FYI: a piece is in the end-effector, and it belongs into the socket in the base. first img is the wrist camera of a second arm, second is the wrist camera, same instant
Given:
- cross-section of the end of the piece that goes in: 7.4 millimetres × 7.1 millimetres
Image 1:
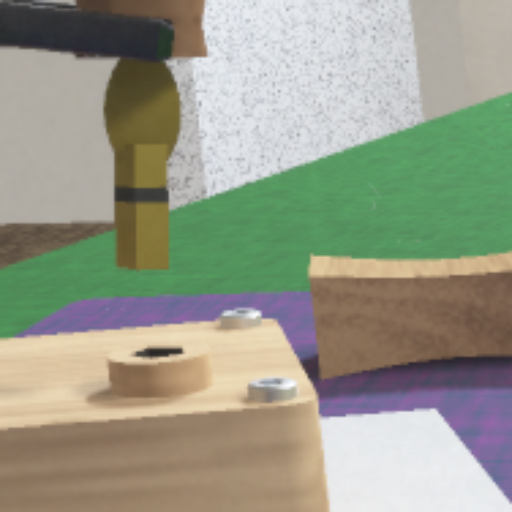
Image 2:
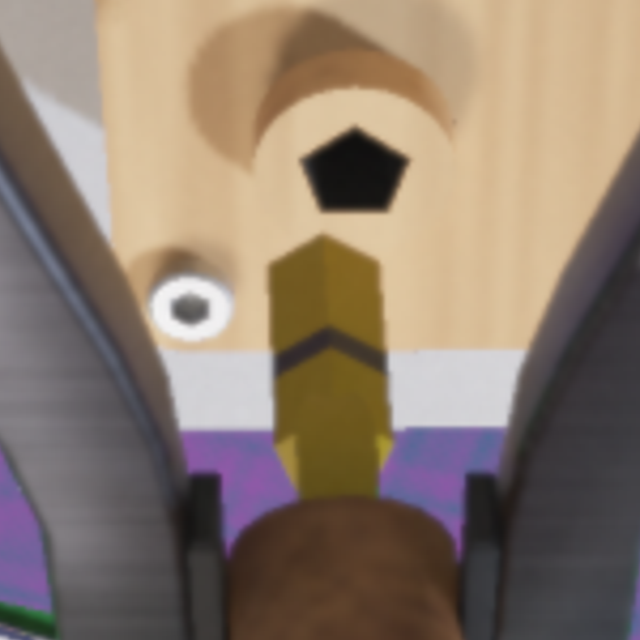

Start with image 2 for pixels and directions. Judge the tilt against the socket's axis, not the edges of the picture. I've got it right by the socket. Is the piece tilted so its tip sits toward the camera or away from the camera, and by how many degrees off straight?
Tip toward the camera, 5°
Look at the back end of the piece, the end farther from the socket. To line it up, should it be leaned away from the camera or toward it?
Toward it
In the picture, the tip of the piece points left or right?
left
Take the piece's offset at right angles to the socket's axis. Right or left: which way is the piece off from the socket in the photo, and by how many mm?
Left, 2 mm
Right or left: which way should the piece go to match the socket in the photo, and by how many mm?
Right, 2 mm
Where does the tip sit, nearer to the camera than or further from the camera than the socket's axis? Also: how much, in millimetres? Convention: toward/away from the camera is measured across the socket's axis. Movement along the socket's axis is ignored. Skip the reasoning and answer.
1 mm nearer
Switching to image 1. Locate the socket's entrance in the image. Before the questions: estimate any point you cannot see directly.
[158, 352]
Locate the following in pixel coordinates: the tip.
[145, 267]
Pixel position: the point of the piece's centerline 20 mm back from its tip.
[142, 117]
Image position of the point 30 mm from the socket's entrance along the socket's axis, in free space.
[134, 130]
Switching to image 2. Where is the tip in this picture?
[323, 274]
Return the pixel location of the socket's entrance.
[354, 174]
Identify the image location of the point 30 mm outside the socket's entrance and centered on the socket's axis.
[359, 463]
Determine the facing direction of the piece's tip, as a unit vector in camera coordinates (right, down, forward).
[-0.04, -0.77, 0.64]
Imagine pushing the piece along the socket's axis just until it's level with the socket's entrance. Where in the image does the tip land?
[323, 167]
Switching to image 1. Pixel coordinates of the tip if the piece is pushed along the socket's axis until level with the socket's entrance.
[154, 355]
